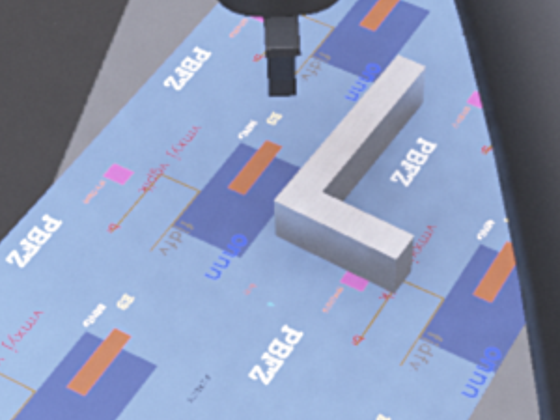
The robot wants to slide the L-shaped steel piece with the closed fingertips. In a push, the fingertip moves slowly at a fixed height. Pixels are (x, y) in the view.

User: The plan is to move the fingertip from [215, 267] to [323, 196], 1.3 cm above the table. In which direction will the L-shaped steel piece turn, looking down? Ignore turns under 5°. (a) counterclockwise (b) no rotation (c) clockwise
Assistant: b
